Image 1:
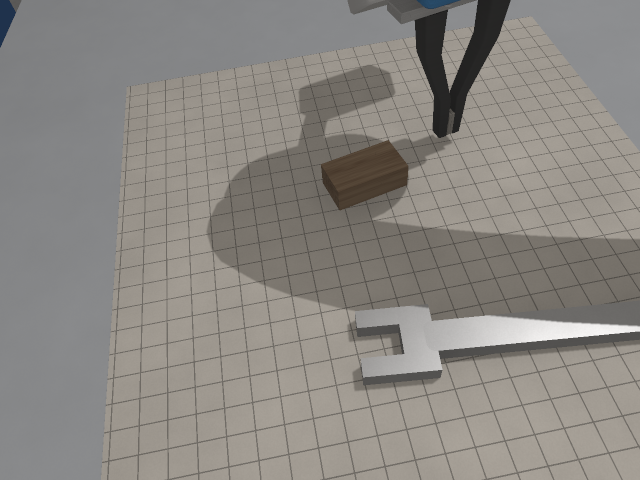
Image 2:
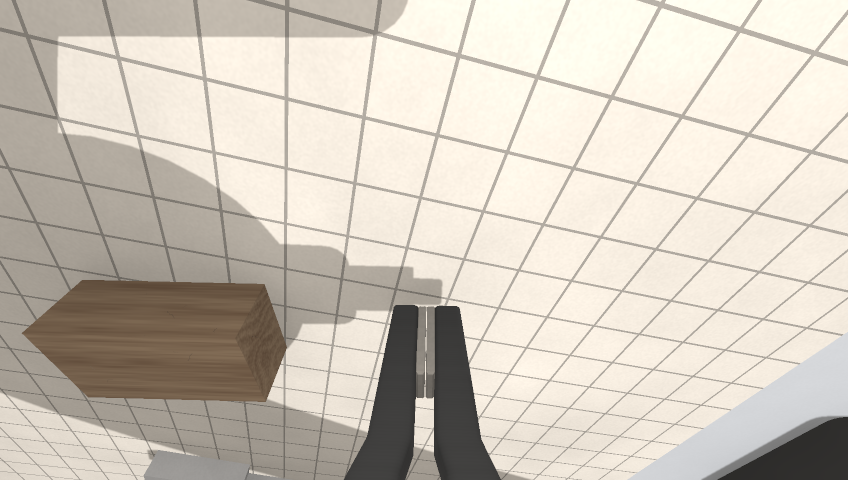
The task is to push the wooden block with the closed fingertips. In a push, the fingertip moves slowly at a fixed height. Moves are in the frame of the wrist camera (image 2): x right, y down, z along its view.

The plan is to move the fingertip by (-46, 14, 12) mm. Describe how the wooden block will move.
It slides, and turns clockwise by about 10° (seen from above).
